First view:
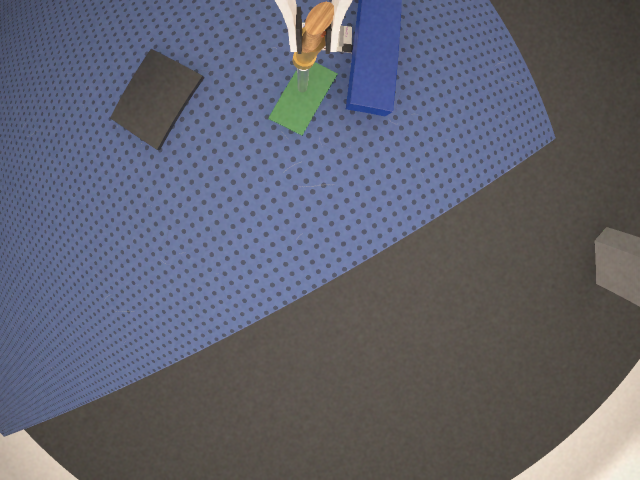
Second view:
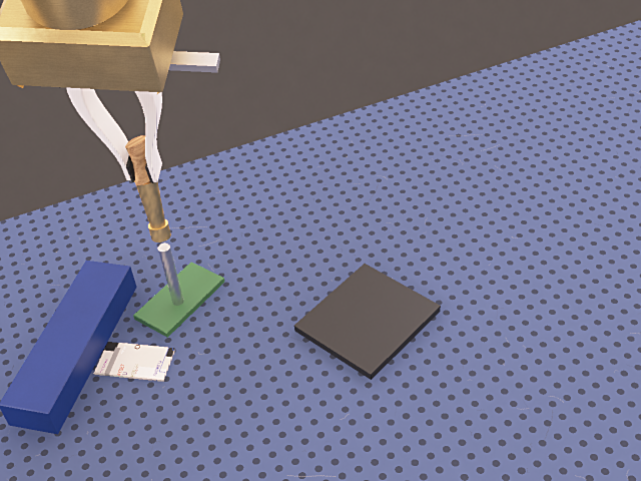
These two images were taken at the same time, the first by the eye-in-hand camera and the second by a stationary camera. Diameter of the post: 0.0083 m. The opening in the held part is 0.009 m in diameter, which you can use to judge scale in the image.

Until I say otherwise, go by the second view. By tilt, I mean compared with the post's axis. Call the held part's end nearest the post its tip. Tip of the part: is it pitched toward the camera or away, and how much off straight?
Toward, 9°

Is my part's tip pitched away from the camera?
No.
